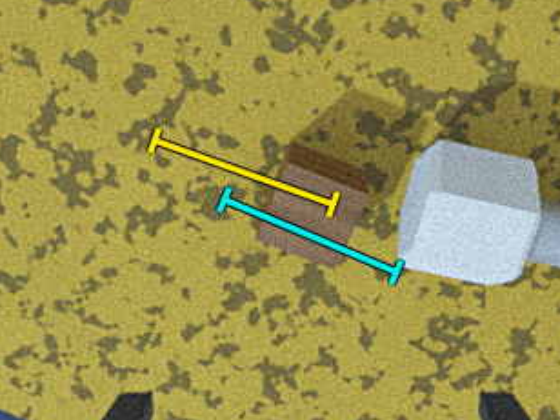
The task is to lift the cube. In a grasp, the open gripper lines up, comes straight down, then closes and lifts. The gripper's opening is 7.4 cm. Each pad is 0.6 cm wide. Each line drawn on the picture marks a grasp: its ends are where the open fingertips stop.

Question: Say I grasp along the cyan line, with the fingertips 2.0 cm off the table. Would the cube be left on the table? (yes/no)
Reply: no
